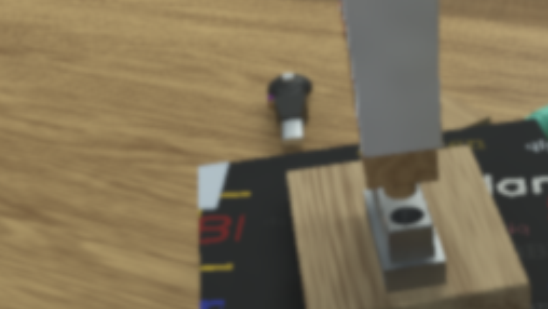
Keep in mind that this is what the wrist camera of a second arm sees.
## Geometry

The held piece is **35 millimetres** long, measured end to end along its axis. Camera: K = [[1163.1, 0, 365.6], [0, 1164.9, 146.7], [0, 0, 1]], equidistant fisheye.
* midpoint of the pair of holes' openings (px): (399, 191)
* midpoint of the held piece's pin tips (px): (395, 164)
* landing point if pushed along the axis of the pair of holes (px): (398, 195)

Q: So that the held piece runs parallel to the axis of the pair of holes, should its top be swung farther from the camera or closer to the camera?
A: farther

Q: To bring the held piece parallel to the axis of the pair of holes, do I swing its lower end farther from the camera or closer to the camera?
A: closer

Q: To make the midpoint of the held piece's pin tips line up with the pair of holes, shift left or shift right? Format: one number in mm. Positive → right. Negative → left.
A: 0.3

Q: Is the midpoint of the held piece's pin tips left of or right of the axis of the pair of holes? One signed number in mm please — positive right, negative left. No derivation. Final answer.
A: -0.3

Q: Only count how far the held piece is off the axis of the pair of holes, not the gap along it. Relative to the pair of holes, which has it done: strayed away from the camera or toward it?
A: toward

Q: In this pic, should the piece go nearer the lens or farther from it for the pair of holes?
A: Farther
